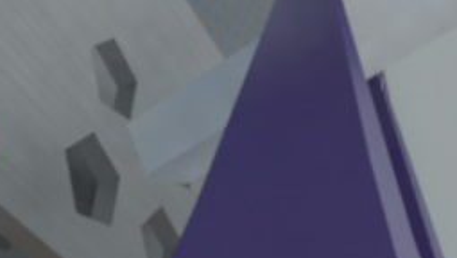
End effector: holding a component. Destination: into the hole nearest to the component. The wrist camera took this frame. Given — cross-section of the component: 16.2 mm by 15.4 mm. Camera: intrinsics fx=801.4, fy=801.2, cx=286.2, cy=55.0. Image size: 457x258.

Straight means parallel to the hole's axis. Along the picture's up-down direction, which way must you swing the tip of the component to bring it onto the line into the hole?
Upward

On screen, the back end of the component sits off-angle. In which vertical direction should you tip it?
Down

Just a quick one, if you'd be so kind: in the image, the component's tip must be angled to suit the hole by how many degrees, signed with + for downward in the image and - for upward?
-13°

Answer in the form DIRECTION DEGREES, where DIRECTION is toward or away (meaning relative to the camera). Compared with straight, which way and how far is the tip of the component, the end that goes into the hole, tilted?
away 13

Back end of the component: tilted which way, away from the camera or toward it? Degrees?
Toward the camera, 13°

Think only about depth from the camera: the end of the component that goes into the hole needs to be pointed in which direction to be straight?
Toward the camera

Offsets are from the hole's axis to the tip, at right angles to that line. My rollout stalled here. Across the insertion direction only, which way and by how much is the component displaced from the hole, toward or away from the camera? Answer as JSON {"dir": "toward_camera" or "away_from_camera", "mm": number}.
{"dir": "away_from_camera", "mm": 1}

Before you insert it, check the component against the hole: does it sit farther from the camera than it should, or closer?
Farther

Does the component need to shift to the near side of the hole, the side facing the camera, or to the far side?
near

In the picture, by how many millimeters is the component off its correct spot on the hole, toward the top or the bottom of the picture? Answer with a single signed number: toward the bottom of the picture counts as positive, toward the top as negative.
-3 mm

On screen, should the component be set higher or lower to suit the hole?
lower
